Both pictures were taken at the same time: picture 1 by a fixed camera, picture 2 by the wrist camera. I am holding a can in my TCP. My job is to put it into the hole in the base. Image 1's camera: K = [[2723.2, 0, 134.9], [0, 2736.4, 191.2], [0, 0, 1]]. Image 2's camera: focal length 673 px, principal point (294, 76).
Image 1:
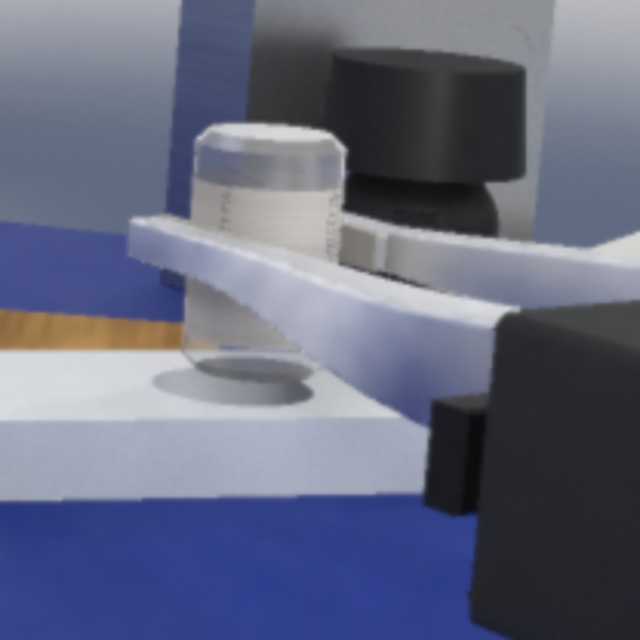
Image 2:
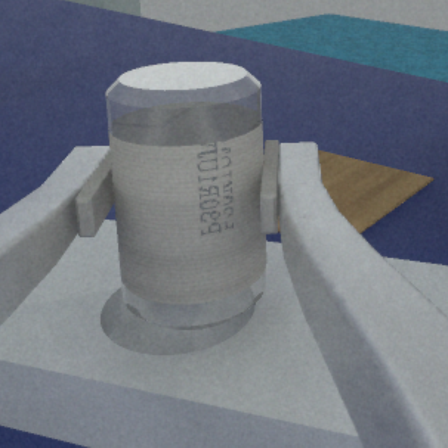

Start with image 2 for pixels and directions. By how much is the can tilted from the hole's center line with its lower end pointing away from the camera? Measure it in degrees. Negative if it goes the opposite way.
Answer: -1
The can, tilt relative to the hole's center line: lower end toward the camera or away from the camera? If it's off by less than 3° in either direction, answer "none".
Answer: none
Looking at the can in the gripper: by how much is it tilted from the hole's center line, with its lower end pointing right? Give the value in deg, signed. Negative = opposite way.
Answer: 0
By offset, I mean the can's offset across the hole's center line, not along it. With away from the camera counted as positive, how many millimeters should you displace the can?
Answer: 1.9 mm
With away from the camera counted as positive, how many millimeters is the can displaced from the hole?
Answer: -1.9 mm
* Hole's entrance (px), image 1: (232, 386)
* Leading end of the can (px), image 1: (255, 369)
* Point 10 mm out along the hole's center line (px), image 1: (237, 323)
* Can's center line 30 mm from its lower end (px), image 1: (268, 177)
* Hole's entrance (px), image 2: (179, 306)
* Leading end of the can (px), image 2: (196, 295)
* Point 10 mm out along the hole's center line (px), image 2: (175, 251)
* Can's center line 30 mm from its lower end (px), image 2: (186, 119)
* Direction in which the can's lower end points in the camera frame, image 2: [0.02, 0.97, 0.23]
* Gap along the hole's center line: 2.8 mm
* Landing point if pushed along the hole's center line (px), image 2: (197, 310)
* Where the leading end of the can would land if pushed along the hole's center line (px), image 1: (254, 387)
